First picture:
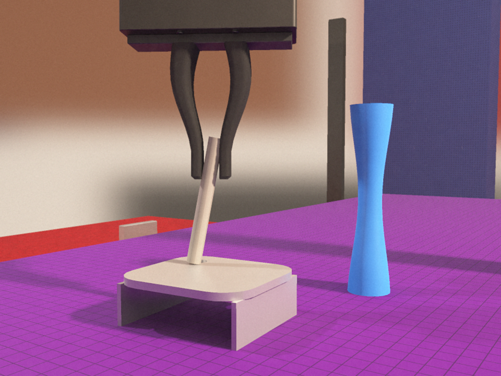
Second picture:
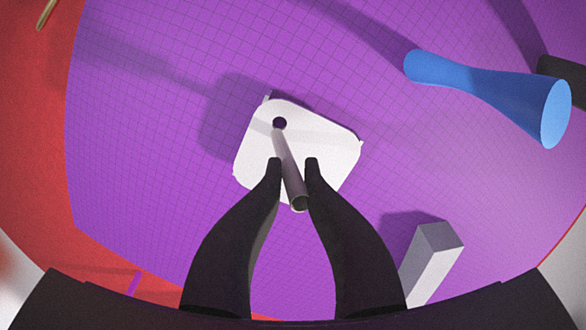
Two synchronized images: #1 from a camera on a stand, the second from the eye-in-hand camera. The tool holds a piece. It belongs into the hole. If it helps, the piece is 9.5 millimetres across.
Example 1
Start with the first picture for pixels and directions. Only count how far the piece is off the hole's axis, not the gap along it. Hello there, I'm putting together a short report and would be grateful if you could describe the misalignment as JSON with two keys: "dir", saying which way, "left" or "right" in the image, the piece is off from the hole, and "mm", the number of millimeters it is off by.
{"dir": "left", "mm": 3.4}
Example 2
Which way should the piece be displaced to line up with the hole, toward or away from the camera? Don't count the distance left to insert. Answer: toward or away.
away
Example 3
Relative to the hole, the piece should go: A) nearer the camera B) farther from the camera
B
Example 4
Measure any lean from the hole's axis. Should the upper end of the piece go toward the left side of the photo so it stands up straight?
Yes
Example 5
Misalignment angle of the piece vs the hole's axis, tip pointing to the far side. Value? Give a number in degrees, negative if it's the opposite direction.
1
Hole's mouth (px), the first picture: (198,261)
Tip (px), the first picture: (193,262)
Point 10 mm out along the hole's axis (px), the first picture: (198,246)
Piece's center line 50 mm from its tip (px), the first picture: (207,186)
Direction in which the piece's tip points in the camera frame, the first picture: [-0.18, 0.98, 0.08]
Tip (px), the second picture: (276,134)
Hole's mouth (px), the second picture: (279,123)
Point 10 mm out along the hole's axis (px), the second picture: (278,128)
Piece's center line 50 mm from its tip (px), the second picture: (288,167)
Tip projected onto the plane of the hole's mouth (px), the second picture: (276,134)
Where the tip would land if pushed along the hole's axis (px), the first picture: (193,263)
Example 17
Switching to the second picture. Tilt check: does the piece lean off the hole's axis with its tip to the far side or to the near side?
Far side
